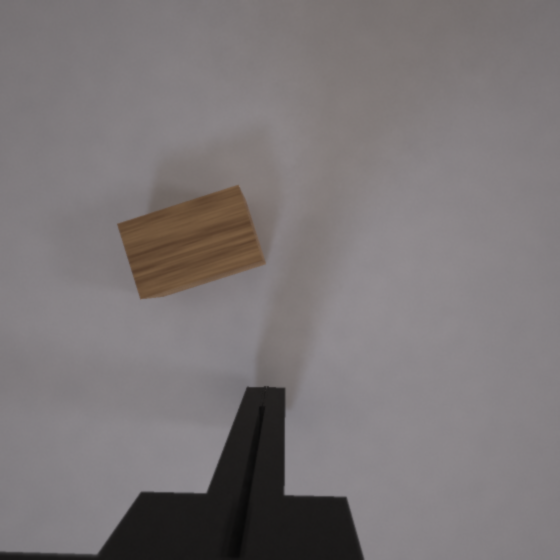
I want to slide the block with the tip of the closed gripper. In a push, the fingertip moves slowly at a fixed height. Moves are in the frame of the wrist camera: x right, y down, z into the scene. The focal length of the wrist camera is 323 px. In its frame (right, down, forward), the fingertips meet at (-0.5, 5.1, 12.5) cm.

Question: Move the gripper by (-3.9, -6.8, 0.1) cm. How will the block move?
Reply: It slides, and turns clockwise by about 30° (seen from above).
